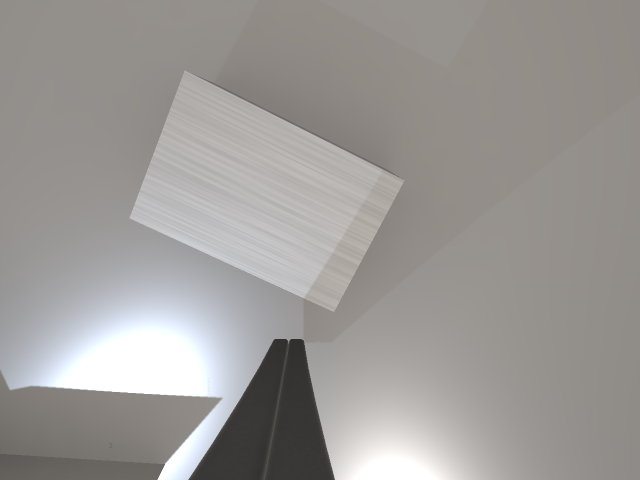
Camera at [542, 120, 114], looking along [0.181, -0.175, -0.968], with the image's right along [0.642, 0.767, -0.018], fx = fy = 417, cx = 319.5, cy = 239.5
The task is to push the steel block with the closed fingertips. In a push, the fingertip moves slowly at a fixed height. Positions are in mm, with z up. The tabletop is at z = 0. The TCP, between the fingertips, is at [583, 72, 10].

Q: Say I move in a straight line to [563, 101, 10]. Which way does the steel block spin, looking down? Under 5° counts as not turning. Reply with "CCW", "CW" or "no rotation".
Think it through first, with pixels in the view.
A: The push goes from [289, 363] to [323, 243].
In the view, it goes mostly up.
The center of mass is at [271, 192].
The push's line passes right of the center of mass.
Pushing up, right of the center of mass, turns it counterclockwise.
Answer: CCW

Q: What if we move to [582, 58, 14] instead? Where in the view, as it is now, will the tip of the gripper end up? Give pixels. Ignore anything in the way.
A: [246, 396]

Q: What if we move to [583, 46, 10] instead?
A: [222, 412]

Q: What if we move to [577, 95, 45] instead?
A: [345, 371]
